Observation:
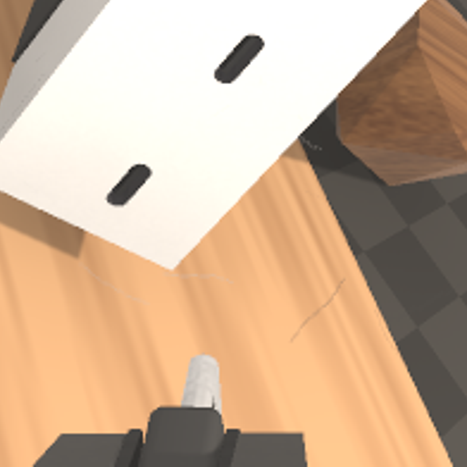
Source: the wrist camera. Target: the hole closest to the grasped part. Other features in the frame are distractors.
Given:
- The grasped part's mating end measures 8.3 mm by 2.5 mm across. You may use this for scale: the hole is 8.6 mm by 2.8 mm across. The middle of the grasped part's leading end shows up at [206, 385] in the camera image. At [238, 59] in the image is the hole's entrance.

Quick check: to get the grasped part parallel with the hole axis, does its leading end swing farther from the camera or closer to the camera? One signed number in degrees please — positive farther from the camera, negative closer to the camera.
-2.0

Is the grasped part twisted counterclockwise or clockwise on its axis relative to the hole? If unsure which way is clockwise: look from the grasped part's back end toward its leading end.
counterclockwise

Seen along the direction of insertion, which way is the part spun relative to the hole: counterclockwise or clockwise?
It's spun counterclockwise.

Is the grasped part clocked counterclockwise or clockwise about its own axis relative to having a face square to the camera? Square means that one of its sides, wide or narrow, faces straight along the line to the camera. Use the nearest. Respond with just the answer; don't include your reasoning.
counterclockwise

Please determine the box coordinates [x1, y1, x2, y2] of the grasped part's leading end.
[189, 352, 222, 416]

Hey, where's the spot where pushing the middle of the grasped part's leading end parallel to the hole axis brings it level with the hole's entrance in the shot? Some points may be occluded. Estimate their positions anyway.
[243, 61]

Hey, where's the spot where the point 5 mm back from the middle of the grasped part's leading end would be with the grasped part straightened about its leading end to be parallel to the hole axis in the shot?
[199, 440]

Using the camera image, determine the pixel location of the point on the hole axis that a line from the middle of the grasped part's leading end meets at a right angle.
[199, 383]

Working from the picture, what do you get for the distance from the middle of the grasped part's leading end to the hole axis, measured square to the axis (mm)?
0.6 mm
